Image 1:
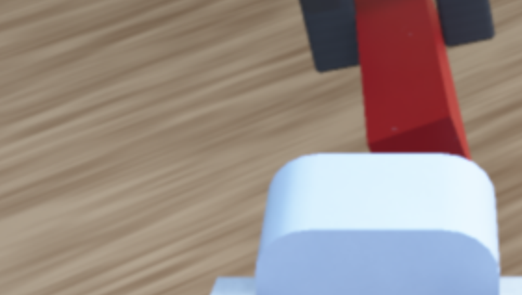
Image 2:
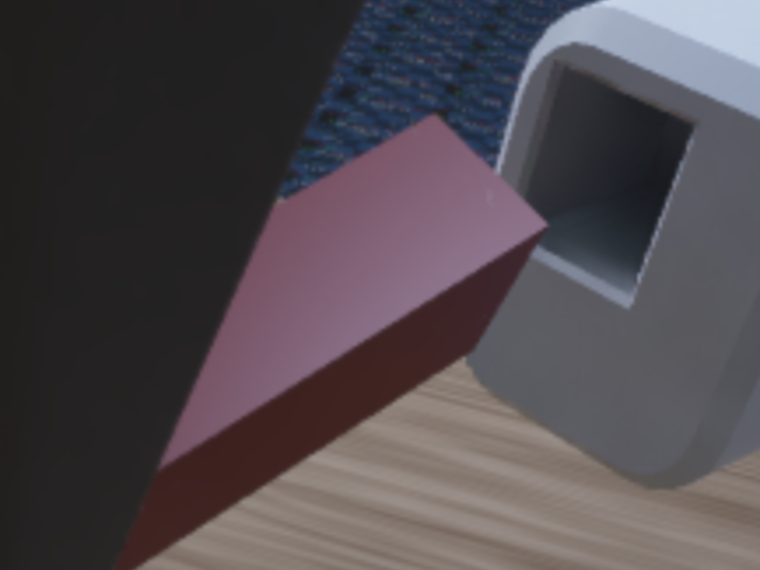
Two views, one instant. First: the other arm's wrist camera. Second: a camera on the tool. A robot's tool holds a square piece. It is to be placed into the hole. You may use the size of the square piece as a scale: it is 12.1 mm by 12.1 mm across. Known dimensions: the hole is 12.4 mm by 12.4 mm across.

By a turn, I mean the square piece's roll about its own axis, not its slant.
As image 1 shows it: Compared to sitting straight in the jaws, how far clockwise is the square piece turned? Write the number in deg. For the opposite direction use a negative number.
-8
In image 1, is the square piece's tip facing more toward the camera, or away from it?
toward
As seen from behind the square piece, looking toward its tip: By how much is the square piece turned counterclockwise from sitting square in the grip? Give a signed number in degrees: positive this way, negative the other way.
-8
